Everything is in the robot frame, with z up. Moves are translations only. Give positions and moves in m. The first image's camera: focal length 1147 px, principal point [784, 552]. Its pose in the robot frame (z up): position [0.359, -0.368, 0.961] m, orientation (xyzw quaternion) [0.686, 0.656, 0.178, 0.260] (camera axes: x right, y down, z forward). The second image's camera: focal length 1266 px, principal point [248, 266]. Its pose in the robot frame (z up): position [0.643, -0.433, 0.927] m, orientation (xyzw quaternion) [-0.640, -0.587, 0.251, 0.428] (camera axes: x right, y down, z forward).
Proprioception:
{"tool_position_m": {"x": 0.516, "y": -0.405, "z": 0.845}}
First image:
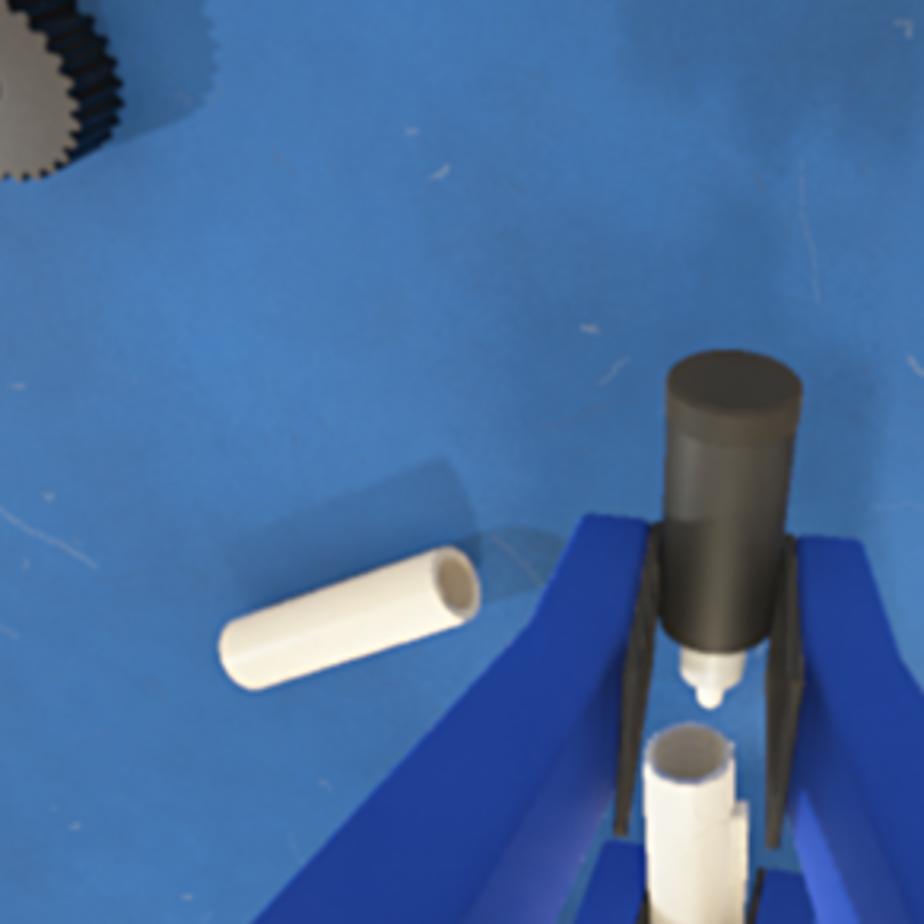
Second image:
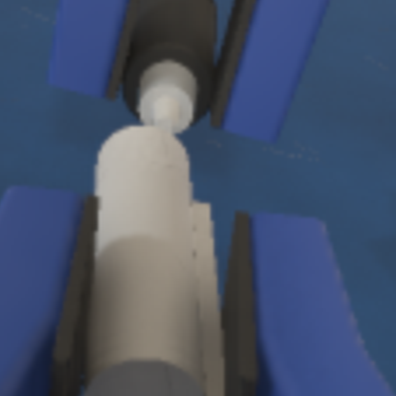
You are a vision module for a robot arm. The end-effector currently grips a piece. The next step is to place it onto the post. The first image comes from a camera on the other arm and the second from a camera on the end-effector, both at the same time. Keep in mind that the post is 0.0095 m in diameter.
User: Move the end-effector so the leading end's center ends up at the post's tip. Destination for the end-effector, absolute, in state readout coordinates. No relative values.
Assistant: {"x": 0.504, "y": -0.400, "z": 0.846}
